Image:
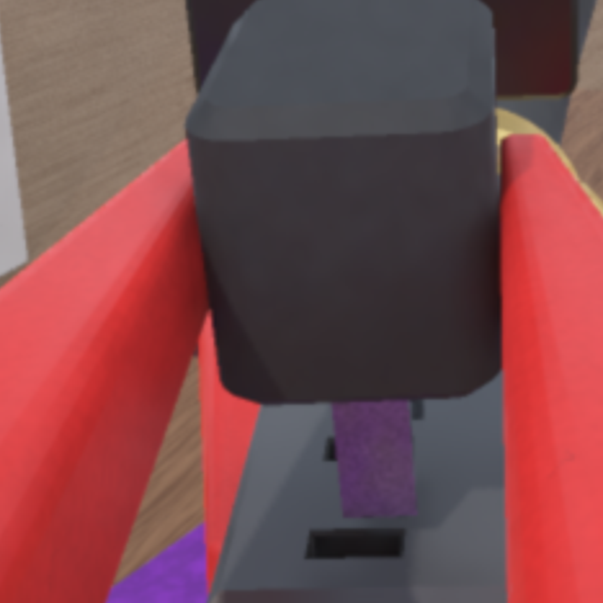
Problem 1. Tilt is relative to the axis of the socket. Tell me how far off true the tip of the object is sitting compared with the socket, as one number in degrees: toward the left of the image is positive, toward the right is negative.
-2°
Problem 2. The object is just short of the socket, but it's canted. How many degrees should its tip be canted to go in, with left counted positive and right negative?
+2°
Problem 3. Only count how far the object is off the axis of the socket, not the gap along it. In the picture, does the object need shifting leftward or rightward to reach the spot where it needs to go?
It needs shifting leftward.
